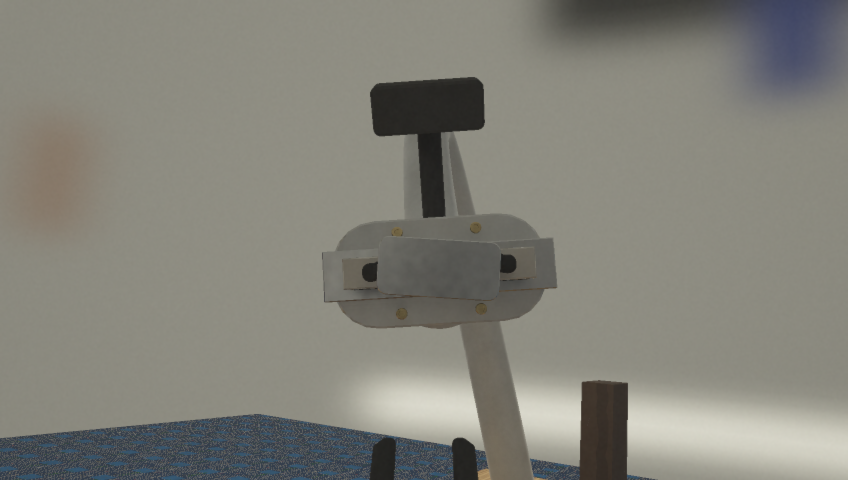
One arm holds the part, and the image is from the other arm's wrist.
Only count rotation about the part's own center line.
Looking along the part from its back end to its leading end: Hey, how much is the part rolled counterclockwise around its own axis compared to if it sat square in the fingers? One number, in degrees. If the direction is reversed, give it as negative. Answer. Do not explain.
7
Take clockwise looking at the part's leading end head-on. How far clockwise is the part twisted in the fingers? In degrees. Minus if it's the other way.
7
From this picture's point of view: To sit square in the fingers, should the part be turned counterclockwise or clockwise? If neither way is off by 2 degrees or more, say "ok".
Counterclockwise
